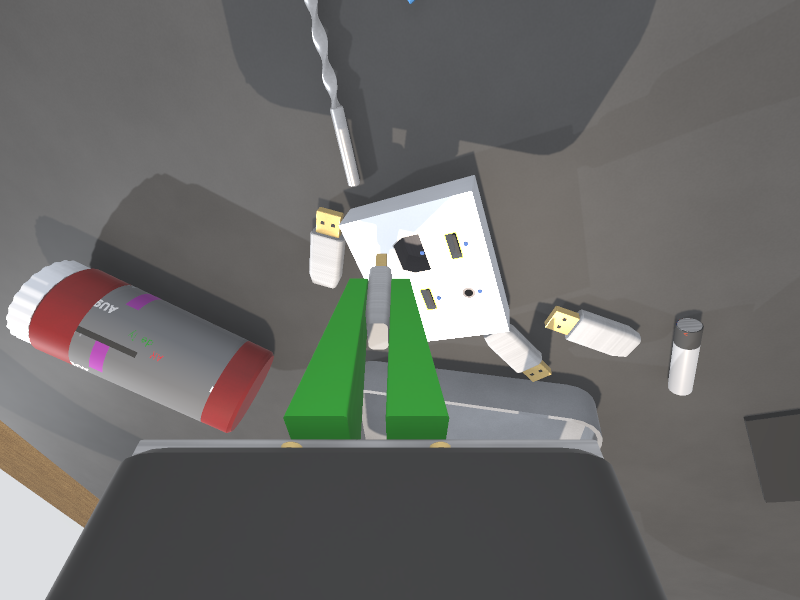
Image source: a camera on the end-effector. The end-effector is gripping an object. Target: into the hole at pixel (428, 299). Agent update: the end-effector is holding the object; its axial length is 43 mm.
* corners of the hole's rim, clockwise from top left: (420, 290), (429, 288), (437, 308), (427, 309)
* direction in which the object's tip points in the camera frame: [0.00, -0.66, 0.75]
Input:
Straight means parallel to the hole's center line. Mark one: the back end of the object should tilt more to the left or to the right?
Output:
left
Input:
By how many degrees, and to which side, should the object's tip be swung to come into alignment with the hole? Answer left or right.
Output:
13 degrees, right
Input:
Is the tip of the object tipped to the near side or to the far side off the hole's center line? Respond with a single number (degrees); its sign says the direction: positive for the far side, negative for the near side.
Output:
0
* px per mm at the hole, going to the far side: 1.6
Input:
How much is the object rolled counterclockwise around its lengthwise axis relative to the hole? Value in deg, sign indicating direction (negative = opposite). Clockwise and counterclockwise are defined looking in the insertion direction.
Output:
-21
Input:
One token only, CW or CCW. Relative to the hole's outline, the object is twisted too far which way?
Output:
CW
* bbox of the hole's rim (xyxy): [420, 288, 437, 309]
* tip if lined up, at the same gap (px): (425, 312)
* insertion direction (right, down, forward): [0.21, -0.61, 0.77]
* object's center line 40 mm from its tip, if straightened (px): (354, 324)
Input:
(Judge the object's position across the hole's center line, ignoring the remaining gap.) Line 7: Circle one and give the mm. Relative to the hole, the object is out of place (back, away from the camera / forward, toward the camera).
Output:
Forward, toward the camera, 17.8 mm
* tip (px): (382, 264)
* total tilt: 13°
